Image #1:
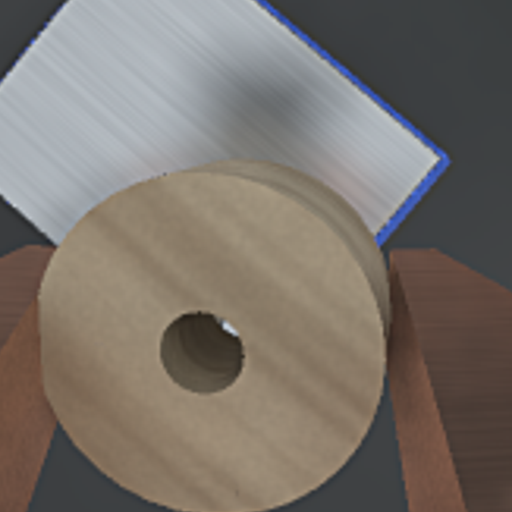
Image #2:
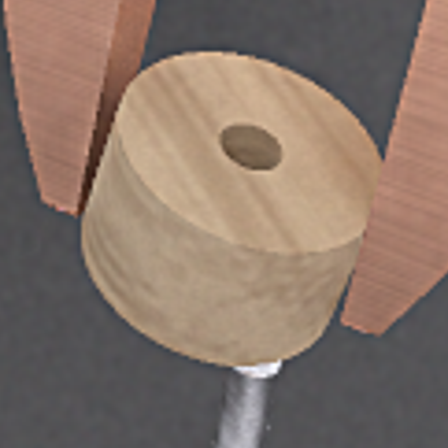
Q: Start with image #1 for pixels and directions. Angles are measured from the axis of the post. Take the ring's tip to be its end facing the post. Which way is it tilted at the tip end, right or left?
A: right
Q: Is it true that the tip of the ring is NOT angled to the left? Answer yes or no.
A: yes
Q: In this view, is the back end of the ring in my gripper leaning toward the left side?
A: Yes
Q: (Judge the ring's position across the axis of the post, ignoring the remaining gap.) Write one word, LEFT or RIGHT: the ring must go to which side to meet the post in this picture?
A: LEFT
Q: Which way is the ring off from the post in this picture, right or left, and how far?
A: Right, 6.5 mm
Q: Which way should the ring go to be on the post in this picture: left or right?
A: left
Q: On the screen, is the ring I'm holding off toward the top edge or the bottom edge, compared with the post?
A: top
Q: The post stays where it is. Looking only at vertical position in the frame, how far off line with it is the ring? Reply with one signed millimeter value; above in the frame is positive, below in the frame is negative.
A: +6.0 mm
